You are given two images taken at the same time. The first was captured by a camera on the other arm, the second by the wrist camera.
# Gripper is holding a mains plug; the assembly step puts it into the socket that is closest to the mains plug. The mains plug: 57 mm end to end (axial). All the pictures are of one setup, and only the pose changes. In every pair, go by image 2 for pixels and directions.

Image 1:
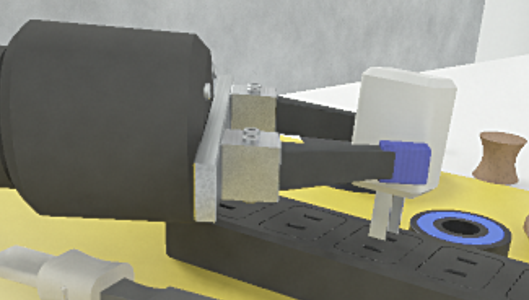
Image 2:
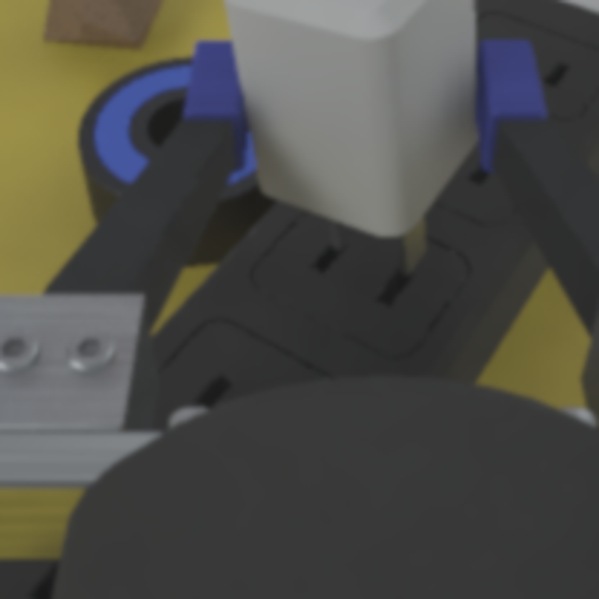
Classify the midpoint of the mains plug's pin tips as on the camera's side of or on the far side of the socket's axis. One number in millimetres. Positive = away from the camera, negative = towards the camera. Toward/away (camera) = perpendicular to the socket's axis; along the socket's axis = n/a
0.8
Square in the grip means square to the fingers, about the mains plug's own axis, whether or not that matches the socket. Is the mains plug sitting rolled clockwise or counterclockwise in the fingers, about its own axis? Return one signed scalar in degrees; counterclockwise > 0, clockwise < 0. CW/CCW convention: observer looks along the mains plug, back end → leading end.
-32
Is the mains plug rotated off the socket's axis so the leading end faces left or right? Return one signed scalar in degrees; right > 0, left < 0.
6
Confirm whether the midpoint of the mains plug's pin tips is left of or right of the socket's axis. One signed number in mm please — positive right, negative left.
2.9

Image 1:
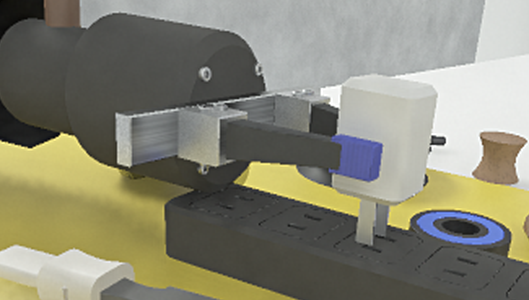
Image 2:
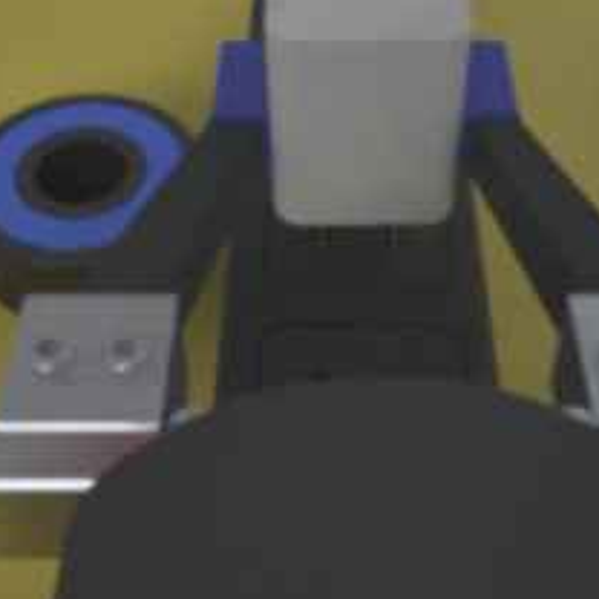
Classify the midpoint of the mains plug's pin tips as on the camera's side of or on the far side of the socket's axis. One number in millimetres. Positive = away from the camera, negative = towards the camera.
-3.7
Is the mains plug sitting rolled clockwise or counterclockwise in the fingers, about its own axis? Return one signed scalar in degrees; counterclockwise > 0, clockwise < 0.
1
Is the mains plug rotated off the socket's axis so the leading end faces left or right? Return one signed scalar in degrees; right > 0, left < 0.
3
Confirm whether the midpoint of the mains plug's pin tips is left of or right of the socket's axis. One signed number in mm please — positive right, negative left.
0.3

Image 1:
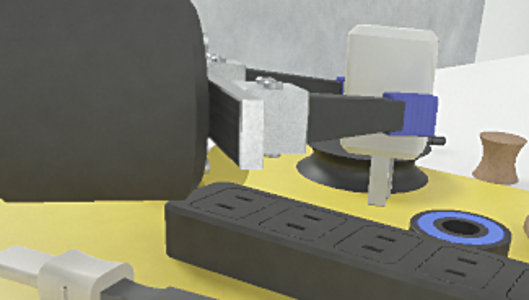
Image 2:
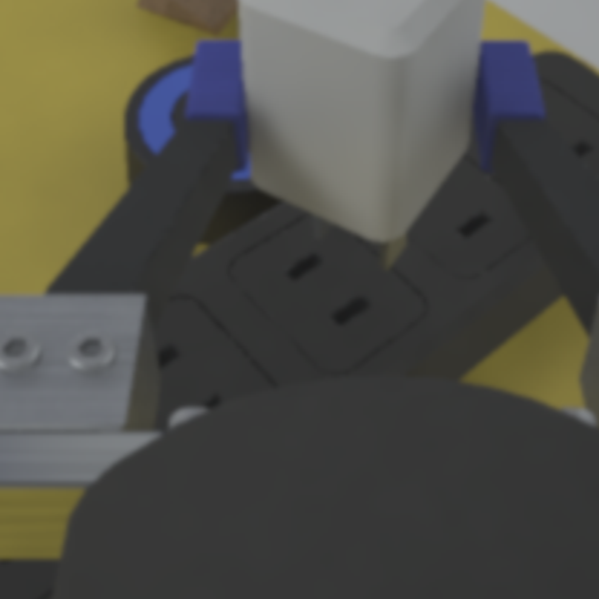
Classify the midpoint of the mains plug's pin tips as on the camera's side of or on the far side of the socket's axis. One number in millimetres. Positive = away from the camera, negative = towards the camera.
-3.6
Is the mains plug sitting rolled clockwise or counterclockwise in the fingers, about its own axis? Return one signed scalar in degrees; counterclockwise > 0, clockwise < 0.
-32
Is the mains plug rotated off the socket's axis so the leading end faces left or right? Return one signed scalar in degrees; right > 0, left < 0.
5
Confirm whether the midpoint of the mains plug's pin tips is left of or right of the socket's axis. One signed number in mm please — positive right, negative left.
4.3

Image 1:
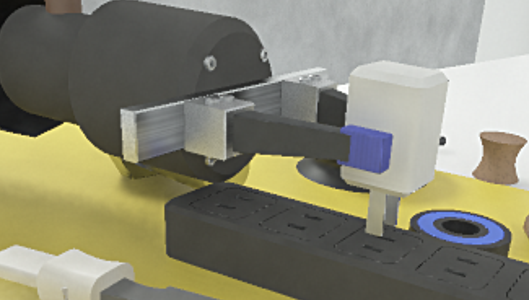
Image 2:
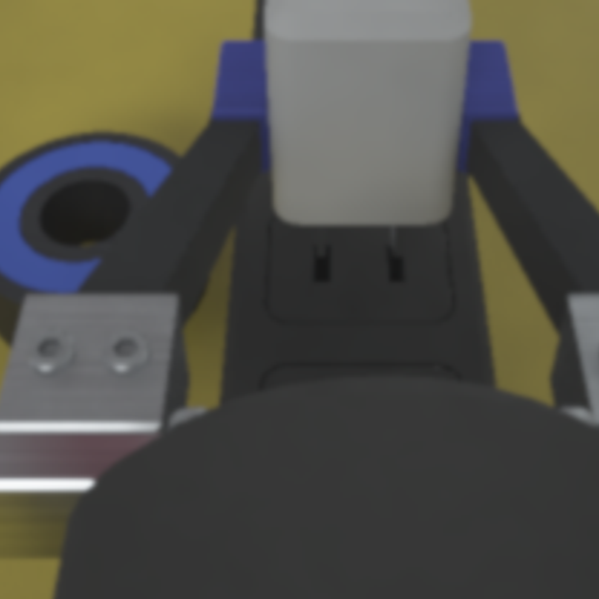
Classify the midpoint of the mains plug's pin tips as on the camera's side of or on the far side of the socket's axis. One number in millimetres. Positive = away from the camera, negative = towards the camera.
0.0
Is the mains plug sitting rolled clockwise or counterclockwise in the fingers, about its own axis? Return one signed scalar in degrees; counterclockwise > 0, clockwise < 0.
0
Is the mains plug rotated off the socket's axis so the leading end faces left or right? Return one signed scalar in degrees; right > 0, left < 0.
0
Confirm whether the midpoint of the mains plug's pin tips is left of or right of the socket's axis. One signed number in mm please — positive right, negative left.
0.0

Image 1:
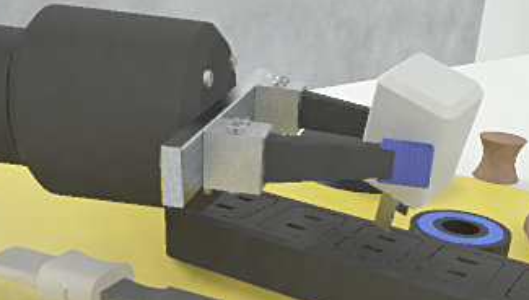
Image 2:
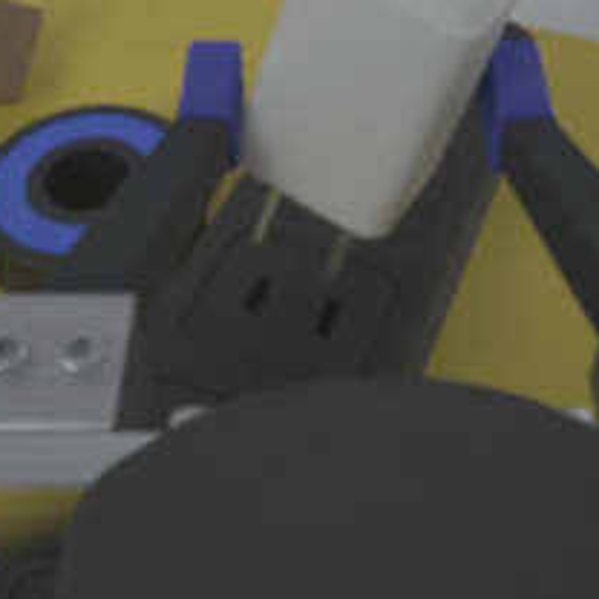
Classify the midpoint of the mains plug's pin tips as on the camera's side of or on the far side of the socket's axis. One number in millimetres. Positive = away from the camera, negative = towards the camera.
2.8
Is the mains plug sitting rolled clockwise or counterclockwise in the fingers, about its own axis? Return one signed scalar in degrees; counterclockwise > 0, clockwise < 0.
-25
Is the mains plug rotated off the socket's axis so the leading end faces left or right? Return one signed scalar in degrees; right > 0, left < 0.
-19
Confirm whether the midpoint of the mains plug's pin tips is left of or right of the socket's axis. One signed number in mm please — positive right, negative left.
1.3

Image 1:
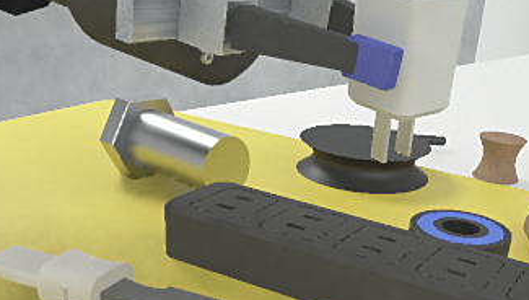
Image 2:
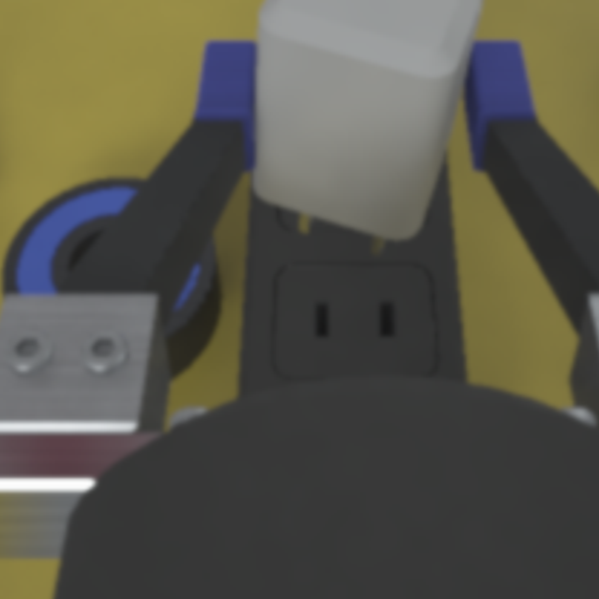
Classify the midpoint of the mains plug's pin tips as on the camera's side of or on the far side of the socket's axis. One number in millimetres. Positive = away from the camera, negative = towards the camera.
-0.9
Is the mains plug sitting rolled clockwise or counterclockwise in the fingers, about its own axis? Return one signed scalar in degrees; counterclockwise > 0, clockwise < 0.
-18
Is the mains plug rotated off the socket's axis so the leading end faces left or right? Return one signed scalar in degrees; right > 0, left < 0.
-4
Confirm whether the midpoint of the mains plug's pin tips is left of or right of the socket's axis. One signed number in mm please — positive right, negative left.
-2.2
